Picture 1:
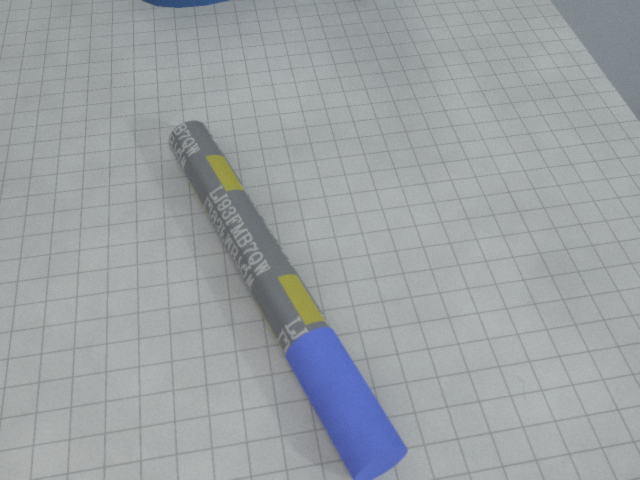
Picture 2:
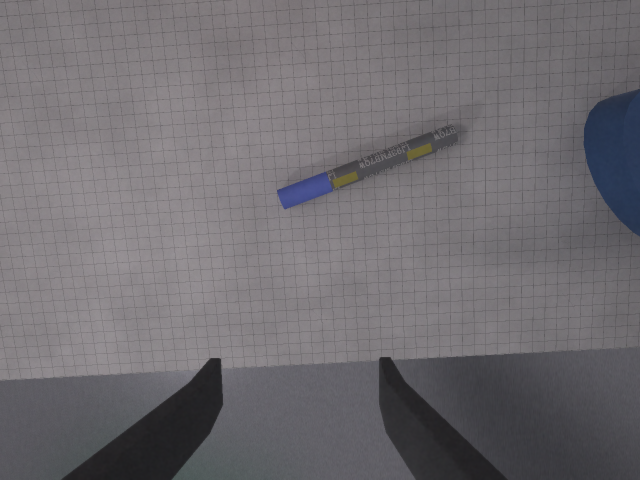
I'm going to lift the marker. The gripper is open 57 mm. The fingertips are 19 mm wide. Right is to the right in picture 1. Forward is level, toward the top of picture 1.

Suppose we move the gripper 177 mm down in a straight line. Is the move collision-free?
Yes
